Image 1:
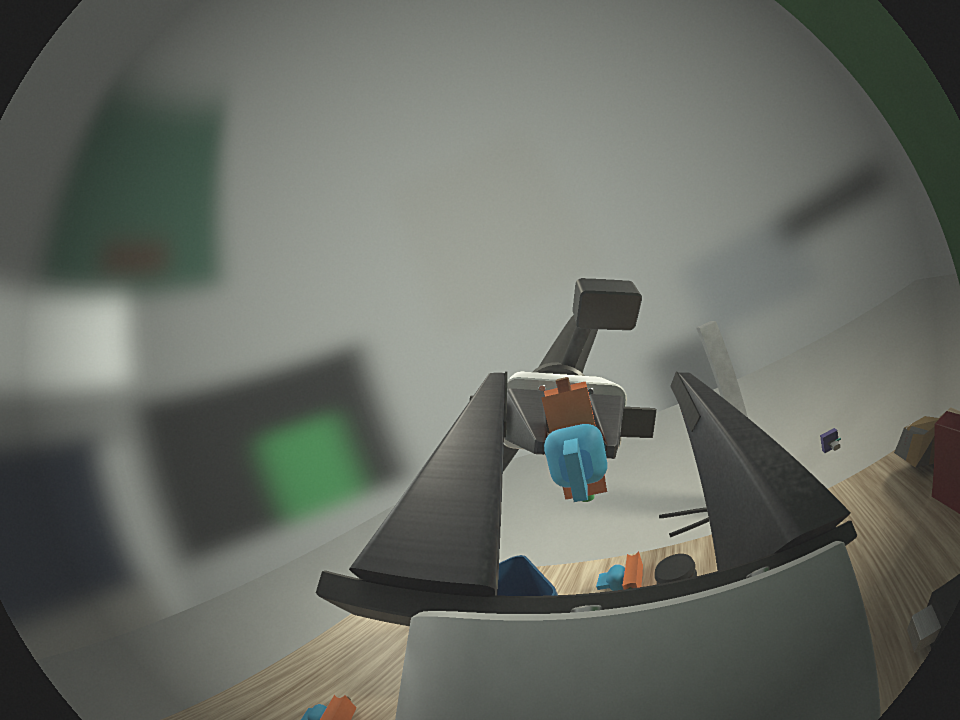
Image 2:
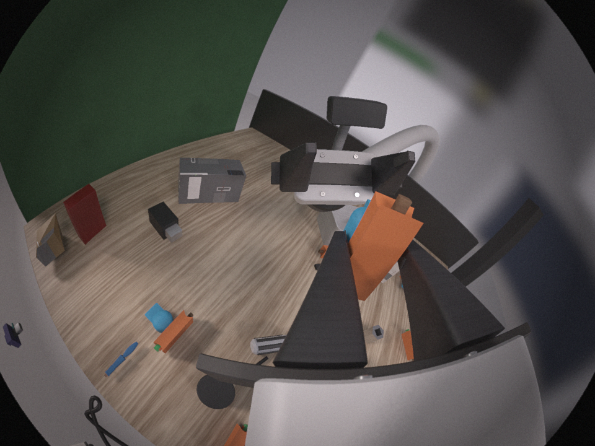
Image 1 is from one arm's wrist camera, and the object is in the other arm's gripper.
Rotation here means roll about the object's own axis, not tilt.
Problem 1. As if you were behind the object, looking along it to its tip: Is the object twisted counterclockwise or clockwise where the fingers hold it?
Clockwise

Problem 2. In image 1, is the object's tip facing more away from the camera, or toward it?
Toward

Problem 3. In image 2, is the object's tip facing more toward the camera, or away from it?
Away
